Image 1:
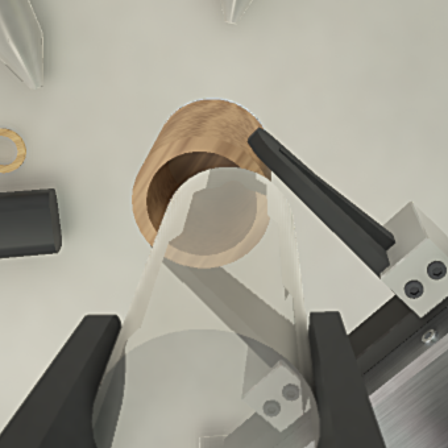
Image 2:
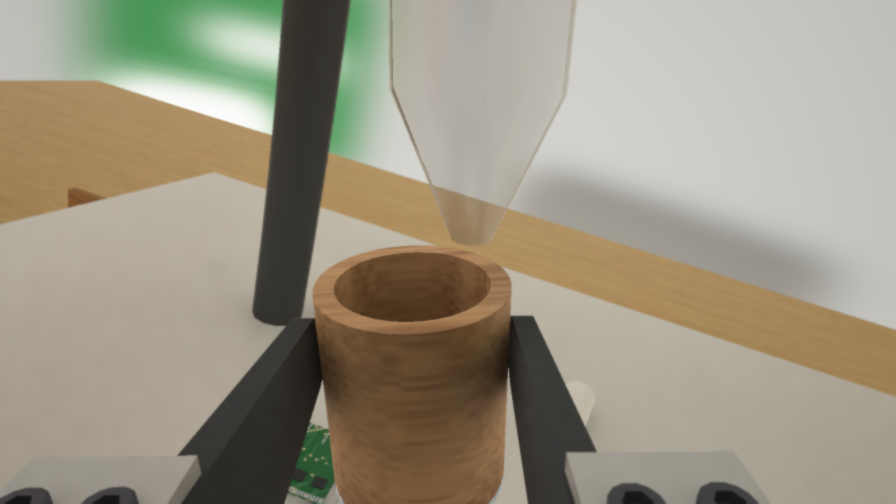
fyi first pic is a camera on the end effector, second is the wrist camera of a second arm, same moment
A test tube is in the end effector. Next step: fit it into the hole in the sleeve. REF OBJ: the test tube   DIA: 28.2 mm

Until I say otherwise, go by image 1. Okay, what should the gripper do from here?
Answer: Swing the test tube's rear end 2° away from the viewer, pivoting on its tip. Shift the test tube 7.4 mm to the left and 8.2 mm away from the viewer. Then push it straight in.
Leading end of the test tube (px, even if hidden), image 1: (233, 194)
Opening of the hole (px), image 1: (201, 205)
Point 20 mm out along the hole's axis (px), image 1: (194, 234)
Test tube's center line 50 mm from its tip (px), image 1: (223, 277)
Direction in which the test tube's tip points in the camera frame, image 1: [0.00, -0.37, 0.93]
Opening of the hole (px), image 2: (412, 282)
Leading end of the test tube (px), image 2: (471, 238)
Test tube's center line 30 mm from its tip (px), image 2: (479, 58)
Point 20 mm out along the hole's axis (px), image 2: (408, 178)
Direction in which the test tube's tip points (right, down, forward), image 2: [-0.02, 0.92, 0.38]
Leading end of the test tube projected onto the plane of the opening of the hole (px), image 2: (470, 286)
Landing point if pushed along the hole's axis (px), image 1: (235, 181)
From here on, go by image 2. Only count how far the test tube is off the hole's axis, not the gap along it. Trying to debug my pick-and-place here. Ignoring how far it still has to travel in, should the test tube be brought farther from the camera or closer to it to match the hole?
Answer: Farther
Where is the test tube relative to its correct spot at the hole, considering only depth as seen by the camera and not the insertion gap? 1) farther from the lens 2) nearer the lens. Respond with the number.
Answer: 2
